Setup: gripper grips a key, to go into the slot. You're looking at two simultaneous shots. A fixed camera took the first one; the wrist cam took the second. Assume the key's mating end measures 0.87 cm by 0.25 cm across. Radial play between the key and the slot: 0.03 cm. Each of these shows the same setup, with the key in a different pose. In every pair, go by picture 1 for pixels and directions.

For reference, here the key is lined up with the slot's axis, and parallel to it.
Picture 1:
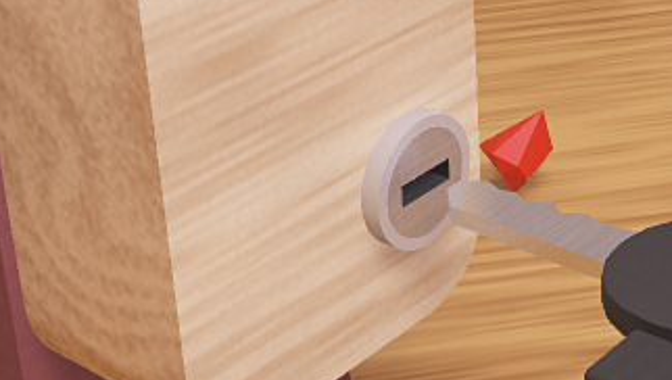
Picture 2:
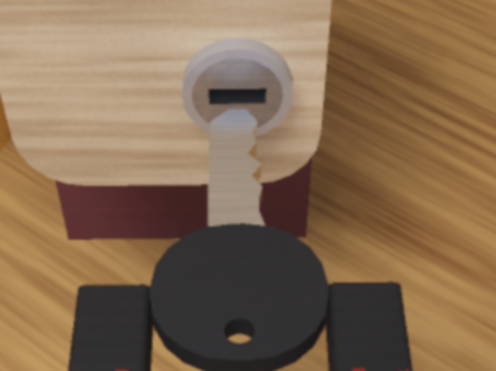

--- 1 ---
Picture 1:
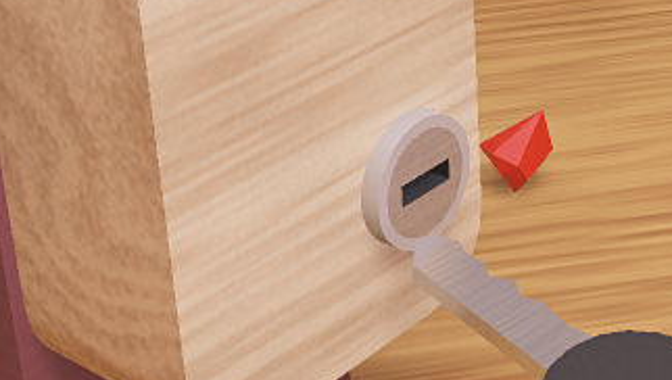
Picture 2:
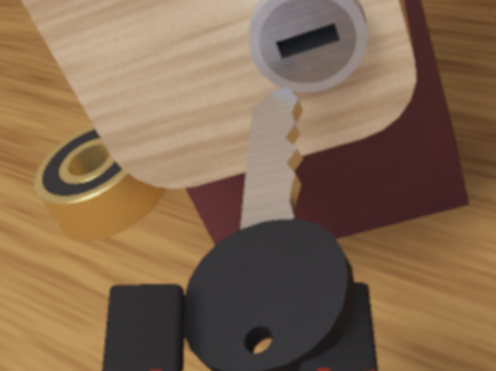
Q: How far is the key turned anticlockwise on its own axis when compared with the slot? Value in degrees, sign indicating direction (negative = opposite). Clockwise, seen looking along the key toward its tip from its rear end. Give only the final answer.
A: 2.0
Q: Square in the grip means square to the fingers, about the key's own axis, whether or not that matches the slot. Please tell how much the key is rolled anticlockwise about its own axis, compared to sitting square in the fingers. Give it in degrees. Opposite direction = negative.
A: 23.0
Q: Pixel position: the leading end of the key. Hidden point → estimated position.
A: [422, 245]
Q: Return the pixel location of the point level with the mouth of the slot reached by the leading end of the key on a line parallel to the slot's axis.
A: [398, 236]

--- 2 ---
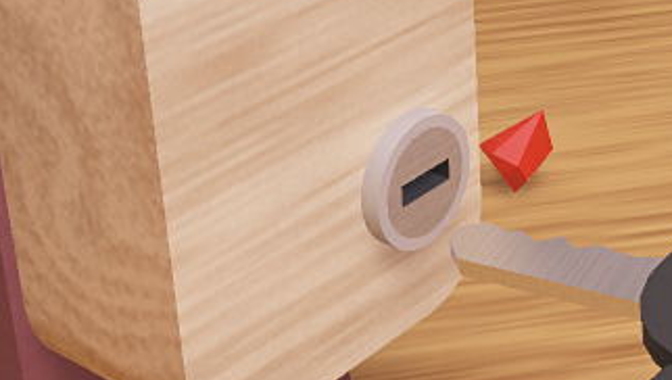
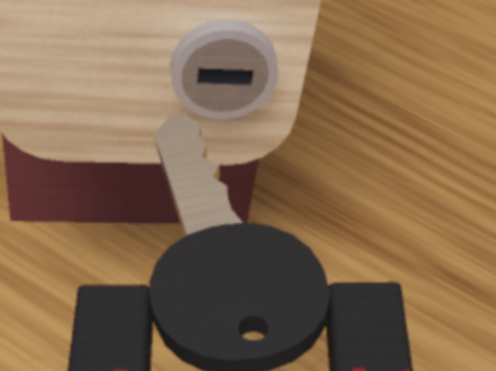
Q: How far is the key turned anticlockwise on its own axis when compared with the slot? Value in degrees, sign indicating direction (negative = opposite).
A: 7.5
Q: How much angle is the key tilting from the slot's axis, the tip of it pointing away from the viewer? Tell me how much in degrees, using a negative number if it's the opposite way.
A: -6.6
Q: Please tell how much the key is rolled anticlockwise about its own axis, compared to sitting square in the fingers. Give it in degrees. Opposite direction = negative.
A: 0.1
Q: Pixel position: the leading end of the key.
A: [455, 240]
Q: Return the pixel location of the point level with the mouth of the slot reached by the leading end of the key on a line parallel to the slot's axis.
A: [379, 210]
